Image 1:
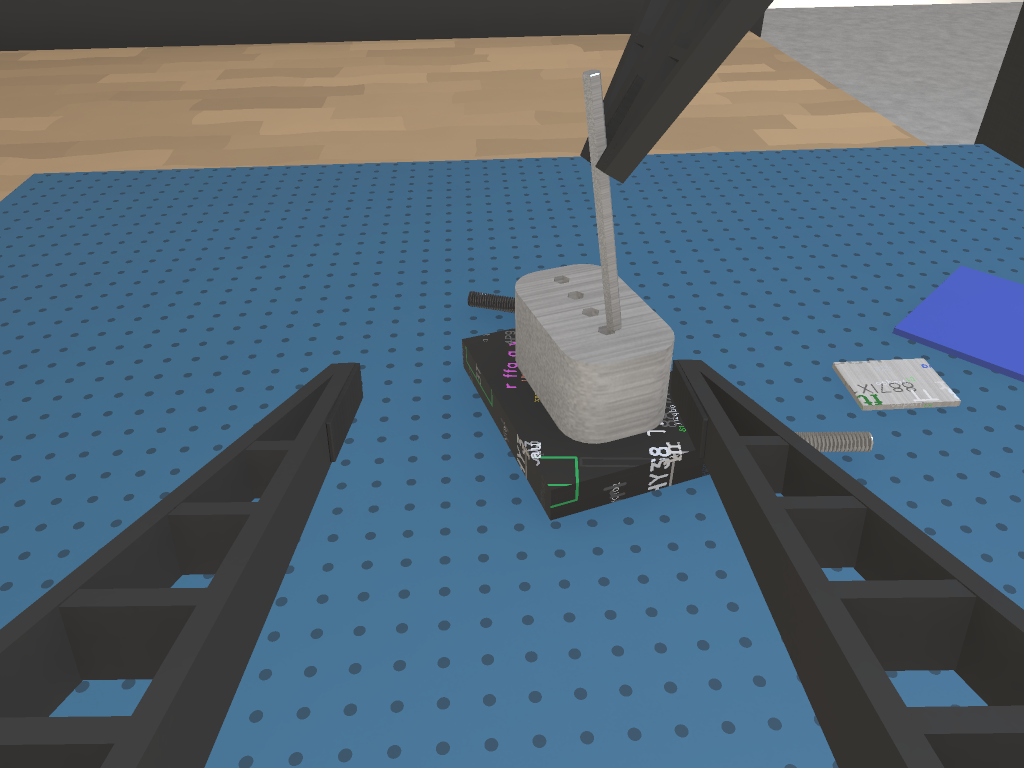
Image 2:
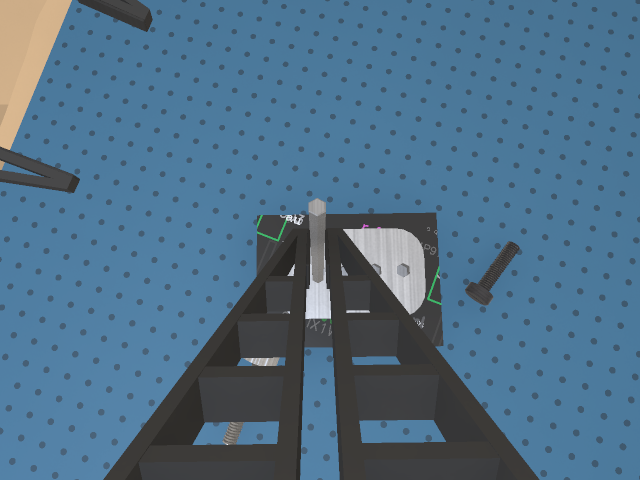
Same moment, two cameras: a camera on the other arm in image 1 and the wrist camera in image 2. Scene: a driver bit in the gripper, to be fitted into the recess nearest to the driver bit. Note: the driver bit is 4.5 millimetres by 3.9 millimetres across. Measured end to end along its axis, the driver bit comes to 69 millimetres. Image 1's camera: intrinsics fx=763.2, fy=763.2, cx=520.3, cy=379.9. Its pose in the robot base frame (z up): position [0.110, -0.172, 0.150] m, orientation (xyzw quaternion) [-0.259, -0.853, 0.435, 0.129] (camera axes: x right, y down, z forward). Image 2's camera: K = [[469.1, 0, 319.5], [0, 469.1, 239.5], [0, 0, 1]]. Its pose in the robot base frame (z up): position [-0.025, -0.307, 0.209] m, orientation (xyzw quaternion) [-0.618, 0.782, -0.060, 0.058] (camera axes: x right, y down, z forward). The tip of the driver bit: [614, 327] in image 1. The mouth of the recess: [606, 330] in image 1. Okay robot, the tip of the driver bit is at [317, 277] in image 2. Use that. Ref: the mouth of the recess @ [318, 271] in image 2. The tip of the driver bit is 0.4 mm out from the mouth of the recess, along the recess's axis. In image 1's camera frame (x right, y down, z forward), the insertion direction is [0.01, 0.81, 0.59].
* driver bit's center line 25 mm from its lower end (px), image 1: [607, 246]
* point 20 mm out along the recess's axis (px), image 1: [611, 264]
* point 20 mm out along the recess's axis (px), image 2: [316, 265]
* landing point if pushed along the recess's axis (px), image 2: [317, 277]
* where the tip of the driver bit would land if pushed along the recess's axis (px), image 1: [614, 328]
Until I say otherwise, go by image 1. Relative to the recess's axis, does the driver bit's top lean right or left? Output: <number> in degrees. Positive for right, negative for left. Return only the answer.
-8
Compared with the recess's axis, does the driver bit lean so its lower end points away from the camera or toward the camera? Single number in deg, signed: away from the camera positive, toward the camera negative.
+3
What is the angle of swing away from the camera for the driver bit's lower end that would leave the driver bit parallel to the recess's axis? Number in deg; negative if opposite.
-3
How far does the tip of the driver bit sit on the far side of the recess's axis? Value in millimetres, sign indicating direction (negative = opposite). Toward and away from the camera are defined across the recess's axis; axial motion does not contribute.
+1
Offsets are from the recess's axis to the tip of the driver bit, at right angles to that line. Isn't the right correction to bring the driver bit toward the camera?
Yes
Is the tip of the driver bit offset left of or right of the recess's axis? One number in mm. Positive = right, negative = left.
+2
